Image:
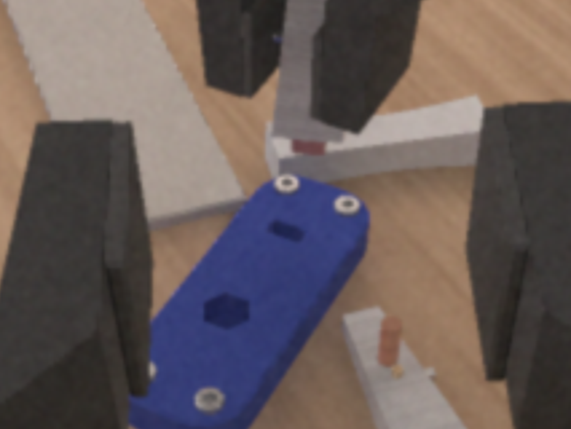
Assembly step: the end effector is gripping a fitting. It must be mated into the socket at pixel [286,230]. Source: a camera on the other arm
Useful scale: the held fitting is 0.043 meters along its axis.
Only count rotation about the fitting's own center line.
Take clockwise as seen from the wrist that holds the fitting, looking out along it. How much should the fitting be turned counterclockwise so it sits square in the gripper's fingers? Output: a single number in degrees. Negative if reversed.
-20.0

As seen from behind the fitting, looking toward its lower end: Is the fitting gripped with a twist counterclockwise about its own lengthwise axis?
yes

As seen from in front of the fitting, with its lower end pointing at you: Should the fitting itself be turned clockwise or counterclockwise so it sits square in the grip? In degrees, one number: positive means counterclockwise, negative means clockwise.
20.0

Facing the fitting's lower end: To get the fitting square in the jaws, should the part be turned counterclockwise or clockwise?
counterclockwise
